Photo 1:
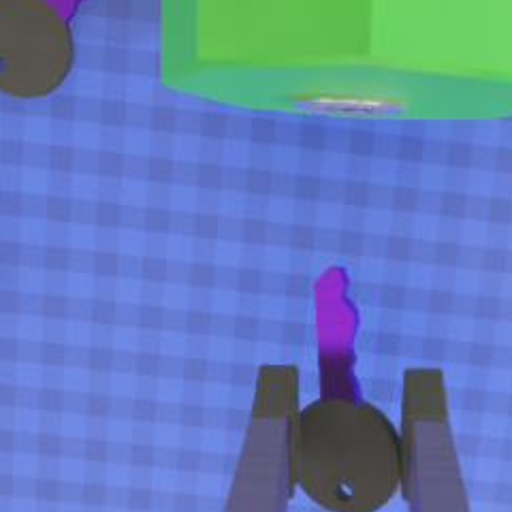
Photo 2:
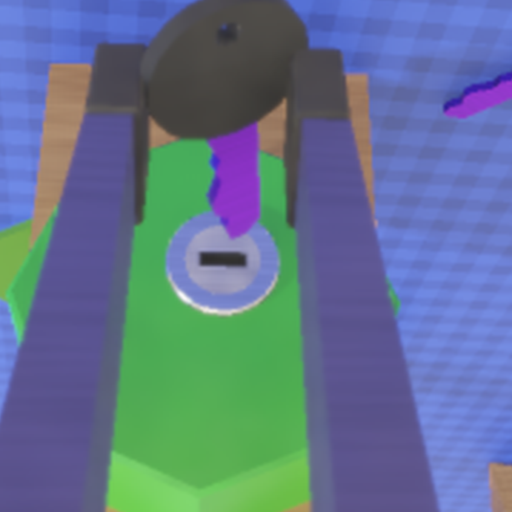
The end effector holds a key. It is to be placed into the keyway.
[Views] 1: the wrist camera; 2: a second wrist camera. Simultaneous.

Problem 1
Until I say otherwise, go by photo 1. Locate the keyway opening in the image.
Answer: [348, 109]
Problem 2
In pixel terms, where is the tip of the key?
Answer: [335, 267]
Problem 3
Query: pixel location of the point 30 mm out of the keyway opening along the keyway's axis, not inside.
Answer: [342, 266]
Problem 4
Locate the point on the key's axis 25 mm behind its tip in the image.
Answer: [341, 390]
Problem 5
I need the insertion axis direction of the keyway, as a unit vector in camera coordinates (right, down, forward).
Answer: [0.05, -0.97, -0.22]
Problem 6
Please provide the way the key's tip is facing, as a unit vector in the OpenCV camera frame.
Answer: [-0.03, -0.93, -0.37]
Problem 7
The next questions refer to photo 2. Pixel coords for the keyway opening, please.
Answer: [222, 259]
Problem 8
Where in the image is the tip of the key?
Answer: [235, 231]
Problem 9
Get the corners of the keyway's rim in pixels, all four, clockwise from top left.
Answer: [199, 251], [246, 252], [246, 267], [198, 266]
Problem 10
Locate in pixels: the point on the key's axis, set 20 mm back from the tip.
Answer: [230, 153]
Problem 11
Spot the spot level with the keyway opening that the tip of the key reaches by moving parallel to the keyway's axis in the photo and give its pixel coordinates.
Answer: [228, 306]
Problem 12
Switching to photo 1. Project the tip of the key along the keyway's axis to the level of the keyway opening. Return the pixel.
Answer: [342, 103]
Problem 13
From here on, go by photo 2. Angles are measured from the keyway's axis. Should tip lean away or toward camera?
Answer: away
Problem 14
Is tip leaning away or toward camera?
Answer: toward
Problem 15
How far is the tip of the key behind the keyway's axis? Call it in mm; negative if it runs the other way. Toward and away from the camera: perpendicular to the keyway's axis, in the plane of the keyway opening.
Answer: -9.8
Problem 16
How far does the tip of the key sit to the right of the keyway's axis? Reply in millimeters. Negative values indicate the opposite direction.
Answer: +1.8
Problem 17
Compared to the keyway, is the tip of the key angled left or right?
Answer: Right.
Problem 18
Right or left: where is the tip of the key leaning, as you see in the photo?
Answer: right
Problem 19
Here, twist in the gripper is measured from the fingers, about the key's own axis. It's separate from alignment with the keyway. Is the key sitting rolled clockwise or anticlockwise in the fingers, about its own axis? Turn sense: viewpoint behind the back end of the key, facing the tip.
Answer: Anticlockwise
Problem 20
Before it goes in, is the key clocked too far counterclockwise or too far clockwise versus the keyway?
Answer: counterclockwise
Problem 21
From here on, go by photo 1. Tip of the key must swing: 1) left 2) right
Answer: 2
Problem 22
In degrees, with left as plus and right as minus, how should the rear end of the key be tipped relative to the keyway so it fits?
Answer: +5°
